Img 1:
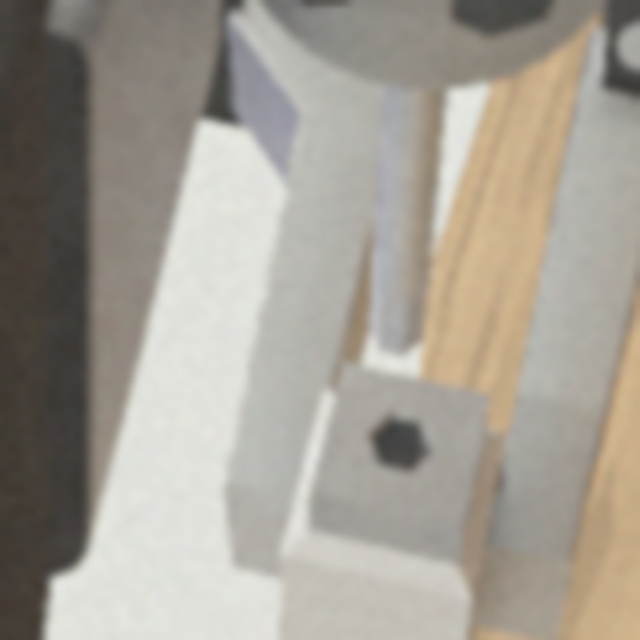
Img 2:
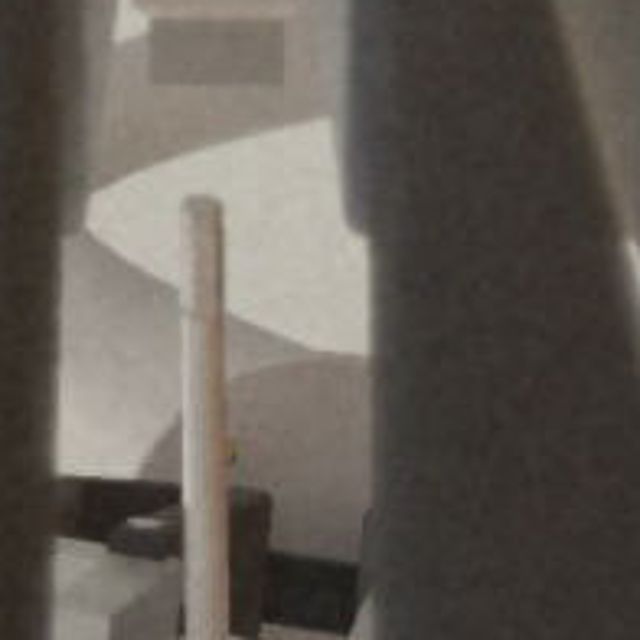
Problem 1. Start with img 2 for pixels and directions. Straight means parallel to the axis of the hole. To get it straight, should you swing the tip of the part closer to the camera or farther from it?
farther
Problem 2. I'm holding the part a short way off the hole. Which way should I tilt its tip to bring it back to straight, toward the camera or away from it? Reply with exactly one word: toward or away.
away
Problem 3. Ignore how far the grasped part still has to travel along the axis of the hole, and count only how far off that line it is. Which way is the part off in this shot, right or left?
It's off to the left.
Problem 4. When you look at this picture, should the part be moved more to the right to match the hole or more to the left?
right
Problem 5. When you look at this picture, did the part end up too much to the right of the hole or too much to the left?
left
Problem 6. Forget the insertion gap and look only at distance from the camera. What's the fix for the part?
Move it away from the camera.
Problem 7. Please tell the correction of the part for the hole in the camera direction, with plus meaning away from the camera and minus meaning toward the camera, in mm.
+2 mm
